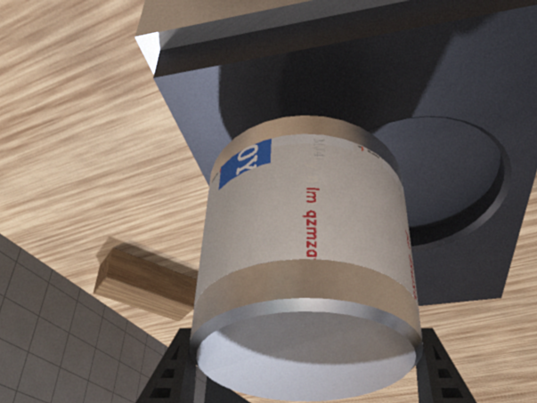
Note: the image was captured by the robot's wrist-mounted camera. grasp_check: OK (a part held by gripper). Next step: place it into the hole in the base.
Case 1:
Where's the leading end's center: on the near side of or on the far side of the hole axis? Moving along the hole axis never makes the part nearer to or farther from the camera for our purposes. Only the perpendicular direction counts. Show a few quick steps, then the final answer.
Leading end at (306, 190), hole at (409, 196)
Gap along the axis ≈ 20.6 mm
Pushed straight in, it lands at (306, 144)
Its miss has a component of 63.2 px to the near side
Scale that way ≈ 2.08 px/mm
Offset = 63.2 / 2.08 = 30.4 mm
=> Near side
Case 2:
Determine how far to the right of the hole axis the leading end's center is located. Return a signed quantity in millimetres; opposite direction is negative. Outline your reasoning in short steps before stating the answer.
Leading end at (306, 190), hole at (409, 196)
Gap along the axis ≈ 20.6 mm
Pushed straight in, it lands at (306, 144)
Its miss has a component of 99.2 px left
Scale that way ≈ 2.85 px/mm
Offset = 99.2 / 2.85 = 34.8 mm
=> -34.8
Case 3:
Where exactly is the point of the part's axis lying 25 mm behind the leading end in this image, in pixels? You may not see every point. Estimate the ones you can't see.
(306, 255)
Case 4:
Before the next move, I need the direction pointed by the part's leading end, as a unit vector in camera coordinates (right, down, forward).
[0.00, -0.88, 0.48]
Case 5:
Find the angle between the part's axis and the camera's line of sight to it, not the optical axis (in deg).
47
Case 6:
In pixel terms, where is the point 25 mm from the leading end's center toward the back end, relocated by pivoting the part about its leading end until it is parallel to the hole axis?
(306, 255)
